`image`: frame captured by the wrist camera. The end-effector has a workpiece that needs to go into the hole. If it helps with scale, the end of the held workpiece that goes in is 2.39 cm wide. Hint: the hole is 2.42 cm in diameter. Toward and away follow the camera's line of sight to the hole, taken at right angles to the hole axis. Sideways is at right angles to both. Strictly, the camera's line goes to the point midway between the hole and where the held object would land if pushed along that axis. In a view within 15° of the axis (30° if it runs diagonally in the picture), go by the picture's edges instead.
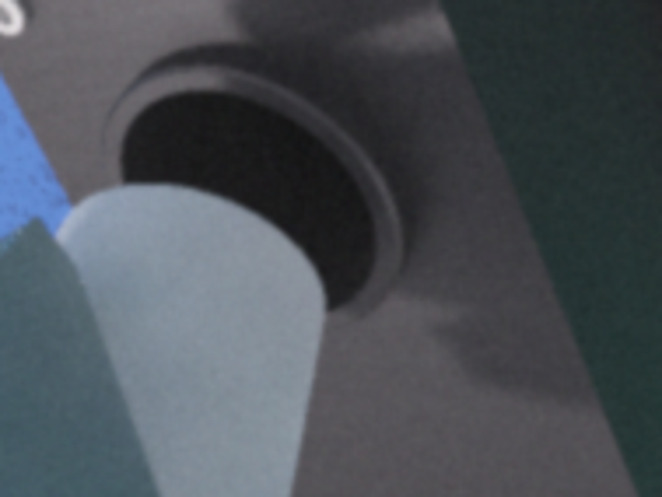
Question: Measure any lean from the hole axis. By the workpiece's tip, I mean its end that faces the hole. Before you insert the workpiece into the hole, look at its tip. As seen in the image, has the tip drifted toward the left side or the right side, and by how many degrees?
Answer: The left side, 13 degrees
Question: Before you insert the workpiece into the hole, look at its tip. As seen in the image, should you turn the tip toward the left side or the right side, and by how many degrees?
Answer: The right side, 13 degrees
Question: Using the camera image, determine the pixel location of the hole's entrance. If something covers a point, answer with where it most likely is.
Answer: (243, 207)
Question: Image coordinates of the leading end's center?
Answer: (188, 282)
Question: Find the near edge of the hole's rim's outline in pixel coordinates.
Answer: (302, 125)
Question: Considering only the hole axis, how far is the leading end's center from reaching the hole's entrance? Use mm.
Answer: 10 mm
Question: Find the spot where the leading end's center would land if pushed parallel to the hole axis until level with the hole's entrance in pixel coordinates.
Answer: (243, 206)
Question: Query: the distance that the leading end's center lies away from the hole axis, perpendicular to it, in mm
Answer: 0 mm
